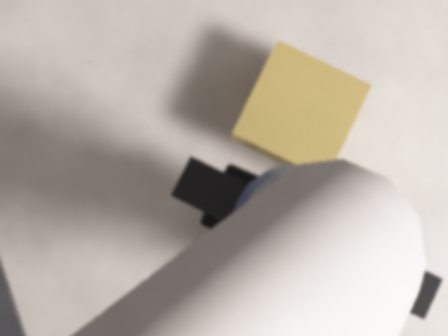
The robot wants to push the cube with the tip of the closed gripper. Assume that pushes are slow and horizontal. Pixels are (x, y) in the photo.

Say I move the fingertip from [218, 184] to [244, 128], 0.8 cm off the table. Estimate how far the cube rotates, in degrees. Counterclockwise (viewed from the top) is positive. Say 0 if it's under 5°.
-10

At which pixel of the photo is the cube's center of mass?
[299, 113]

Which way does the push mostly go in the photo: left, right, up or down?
up
